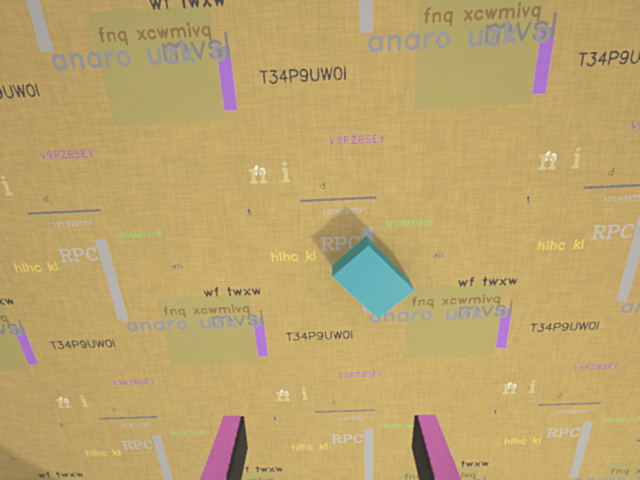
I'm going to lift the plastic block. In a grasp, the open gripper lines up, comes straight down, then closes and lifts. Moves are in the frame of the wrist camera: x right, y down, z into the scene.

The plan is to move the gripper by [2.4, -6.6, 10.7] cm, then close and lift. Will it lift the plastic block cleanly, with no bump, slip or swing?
No
